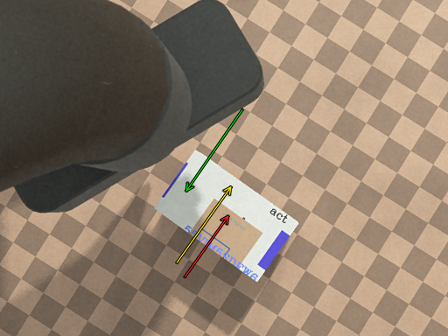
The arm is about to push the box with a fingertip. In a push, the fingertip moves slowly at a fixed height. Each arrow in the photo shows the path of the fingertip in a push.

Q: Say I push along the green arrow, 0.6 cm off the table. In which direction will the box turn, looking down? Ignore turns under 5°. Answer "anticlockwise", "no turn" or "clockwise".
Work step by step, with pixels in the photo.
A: The push goes from [242, 109] to [186, 190].
In the photo, it goes mostly down.
The center of mass is at [228, 215].
The push's line passes left of the center of mass.
Pushing down, left of the center of mass, turns it counterclockwise.
Answer: anticlockwise
